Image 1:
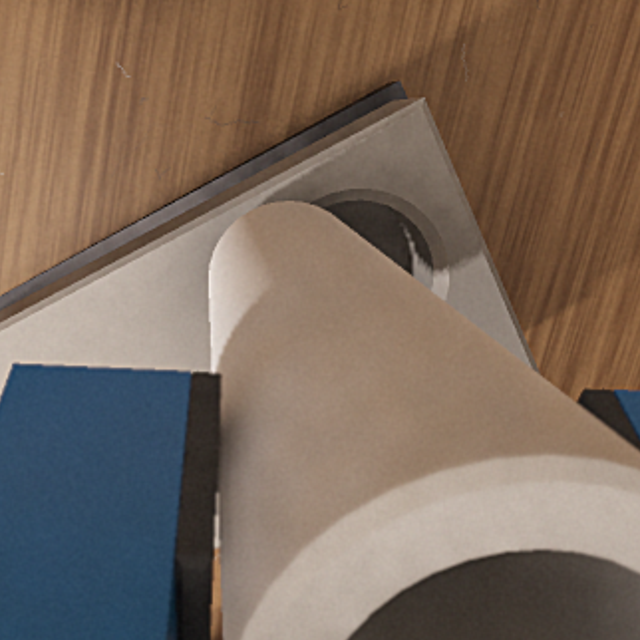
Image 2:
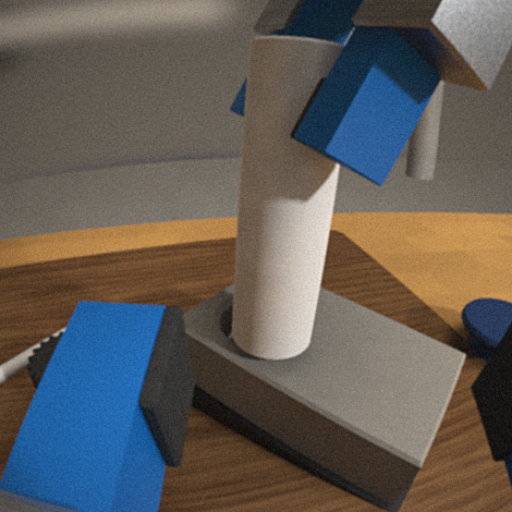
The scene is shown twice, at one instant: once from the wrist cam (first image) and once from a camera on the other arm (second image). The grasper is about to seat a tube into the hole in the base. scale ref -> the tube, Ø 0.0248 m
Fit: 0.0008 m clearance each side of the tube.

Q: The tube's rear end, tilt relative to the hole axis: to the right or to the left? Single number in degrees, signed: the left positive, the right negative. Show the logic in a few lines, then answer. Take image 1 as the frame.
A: Tip at (286, 279)
50 mm back along its center line: (350, 404)
If it were straight, that would be at (325, 402)
The difference has a component of 24.9 px to the right
At about 11.03 px/mm, that's 24.9 / 11.03 = 2.3 mm
Its rear end leans asin(2.3 / 50) = 3° that way, so its tip points to the left
Final answer: -3
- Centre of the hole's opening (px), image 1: (355, 282)
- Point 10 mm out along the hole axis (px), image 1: (367, 298)
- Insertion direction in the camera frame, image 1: [0.01, -0.30, 0.95]
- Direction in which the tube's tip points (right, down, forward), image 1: [-0.03, -0.30, 0.95]
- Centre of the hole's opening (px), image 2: (258, 318)
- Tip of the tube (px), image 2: (271, 333)
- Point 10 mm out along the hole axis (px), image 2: (260, 294)
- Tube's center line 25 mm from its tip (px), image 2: (279, 262)
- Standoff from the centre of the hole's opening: 2.9 mm
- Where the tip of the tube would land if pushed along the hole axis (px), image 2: (270, 340)
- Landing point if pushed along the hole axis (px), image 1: (285, 275)
